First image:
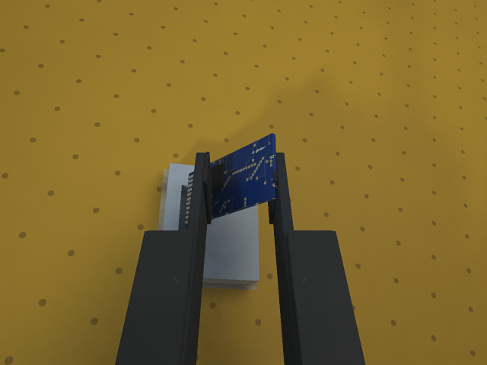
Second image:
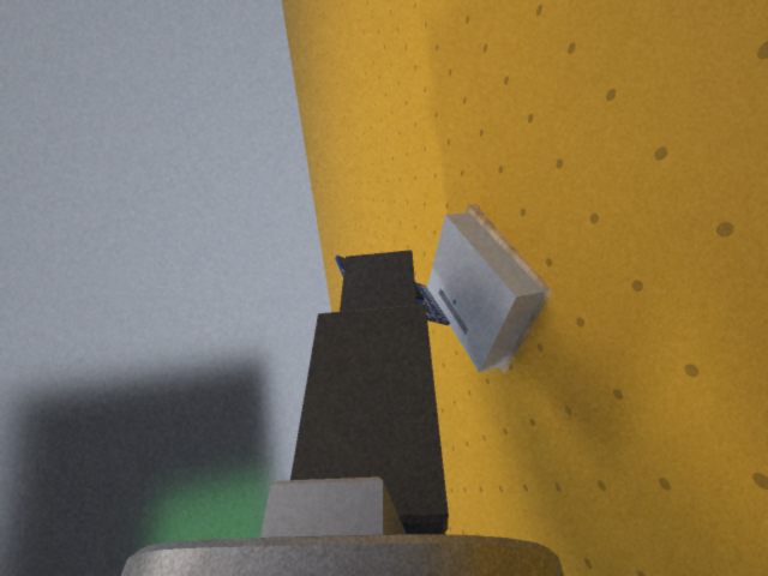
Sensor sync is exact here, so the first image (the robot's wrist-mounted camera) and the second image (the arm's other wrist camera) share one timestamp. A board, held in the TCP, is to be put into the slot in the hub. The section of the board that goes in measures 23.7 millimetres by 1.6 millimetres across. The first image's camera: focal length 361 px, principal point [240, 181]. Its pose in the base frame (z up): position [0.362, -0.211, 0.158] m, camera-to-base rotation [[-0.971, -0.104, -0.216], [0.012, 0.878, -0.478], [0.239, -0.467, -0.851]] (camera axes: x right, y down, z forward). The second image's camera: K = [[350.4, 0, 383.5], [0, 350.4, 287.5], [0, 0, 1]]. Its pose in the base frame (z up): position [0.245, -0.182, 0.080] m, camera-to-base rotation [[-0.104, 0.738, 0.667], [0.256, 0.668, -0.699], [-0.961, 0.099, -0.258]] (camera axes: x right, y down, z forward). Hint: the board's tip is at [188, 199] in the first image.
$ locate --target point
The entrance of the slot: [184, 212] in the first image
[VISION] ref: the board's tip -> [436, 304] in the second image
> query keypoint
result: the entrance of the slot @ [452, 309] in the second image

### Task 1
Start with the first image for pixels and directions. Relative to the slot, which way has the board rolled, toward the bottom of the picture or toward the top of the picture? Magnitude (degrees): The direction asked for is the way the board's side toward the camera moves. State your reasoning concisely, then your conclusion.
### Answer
Across its tip, its midline runs from [186, 226] to [189, 174]
Matched to the slot, that would run from [185, 226] to [190, 174]
So it's rolled about 0°
Final answer: 0°

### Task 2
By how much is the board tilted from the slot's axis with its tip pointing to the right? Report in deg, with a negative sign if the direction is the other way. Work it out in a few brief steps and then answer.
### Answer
Tip at [188, 199]
30 mm back along its center line: [236, 179]
If it were straight, that would be at [197, 169]
The difference has a component of 41.4 px to the right
At about 2.8 px/mm, that's 41.4 / 2.8 = 14.8 mm
Its rear end leans asin(14.8 / 30) = 30° that way, so its tip points to the left
Final answer: -30

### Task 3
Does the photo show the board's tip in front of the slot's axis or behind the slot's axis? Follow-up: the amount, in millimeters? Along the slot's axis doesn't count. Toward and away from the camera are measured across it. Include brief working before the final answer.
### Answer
The first image: tip at [188, 199], slot at [184, 212]
The second image: tip at [436, 304], slot at [452, 309]
Let g be the gap along the axis, d the offset away from the first image's camera, and s the offset to the right in the first image
s ≈ 0.0 mm
In the first image it looks 5.6 mm out along the axis: 0.34 g + 0.94 d = 5.6
In the second image it looks 6.0 mm out along the axis: 0.88 g + 0.22 d - 0.42 s = 6.0
Solving: g = 5.9 mm, d = 3.8 mm
Final answer: Behind, 3.8 mm
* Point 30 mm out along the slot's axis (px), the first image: [192, 185]
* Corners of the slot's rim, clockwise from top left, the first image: [181, 184], [190, 185], [186, 242], [177, 241]
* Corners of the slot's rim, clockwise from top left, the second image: [440, 286], [468, 329], [465, 335], [438, 293]
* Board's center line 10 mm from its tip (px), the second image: [420, 300]
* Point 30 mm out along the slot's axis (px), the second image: [387, 322]
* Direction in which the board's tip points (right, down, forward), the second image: [0.75, 0.23, 0.61]
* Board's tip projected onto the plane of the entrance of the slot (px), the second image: [448, 302]
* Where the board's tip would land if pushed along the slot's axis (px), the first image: [186, 204]

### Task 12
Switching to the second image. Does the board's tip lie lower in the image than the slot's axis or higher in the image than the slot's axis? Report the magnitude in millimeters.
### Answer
Higher, 3.4 mm

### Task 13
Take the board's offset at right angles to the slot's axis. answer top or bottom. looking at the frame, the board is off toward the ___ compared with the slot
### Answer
top
